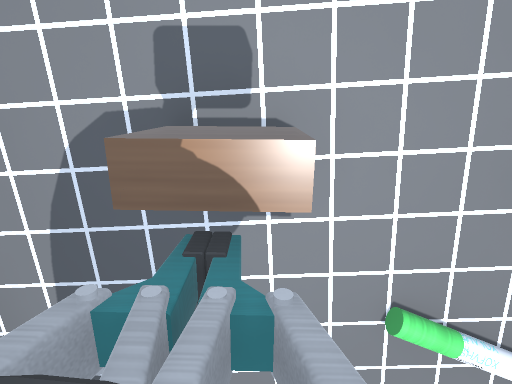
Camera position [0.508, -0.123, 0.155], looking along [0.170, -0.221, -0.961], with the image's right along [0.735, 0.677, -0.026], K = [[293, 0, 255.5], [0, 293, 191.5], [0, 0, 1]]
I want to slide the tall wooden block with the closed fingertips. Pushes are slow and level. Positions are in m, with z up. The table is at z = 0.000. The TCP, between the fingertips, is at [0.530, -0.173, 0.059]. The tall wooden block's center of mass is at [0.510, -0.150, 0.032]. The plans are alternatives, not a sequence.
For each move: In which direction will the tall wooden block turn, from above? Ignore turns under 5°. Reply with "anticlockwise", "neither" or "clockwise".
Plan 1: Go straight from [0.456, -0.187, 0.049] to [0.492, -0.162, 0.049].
neither
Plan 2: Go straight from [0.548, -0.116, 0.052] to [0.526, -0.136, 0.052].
neither
